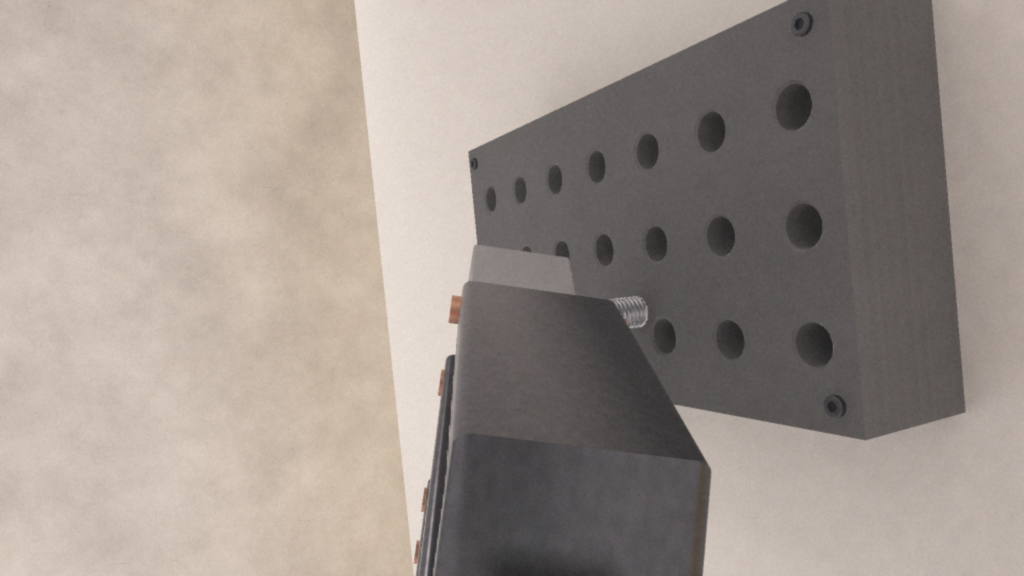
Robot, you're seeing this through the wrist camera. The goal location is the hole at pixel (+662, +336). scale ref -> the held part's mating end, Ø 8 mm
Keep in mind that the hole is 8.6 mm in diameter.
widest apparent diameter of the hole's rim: 36 px
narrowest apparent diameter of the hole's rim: 22 px
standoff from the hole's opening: 0 mm
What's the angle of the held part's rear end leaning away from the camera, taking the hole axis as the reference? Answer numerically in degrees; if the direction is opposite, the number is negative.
-2.4
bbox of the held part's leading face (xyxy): [629, 296, 648, 326]
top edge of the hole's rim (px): (659, 318)
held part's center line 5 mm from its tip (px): (623, 313)
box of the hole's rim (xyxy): [651, 318, 674, 353]
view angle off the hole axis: 52.7 degrees
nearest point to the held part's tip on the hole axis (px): (661, 336)
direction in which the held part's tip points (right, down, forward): [0.87, -0.08, 0.48]
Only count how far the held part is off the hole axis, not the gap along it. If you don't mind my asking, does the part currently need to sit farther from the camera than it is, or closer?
closer
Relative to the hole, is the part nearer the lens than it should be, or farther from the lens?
Farther
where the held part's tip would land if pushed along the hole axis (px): (640, 311)
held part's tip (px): (639, 311)
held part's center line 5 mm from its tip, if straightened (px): (622, 313)
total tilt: 2.5 degrees
